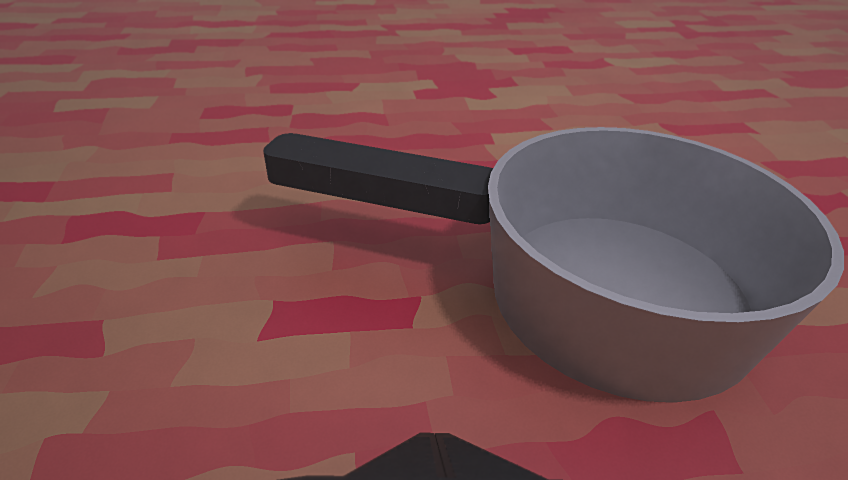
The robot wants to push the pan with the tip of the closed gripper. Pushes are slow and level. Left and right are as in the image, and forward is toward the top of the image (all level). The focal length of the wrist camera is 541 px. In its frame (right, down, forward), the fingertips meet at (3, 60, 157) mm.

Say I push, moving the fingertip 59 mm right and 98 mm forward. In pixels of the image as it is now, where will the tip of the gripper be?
(566, 243)

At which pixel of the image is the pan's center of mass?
(612, 258)

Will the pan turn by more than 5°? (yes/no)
yes

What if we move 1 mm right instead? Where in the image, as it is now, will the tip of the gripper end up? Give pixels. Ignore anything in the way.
(438, 447)

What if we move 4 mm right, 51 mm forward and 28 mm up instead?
(446, 261)

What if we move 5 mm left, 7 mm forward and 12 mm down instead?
(416, 449)

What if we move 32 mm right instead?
(544, 449)

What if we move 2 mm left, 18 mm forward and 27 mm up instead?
(429, 338)

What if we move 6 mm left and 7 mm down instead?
(412, 460)
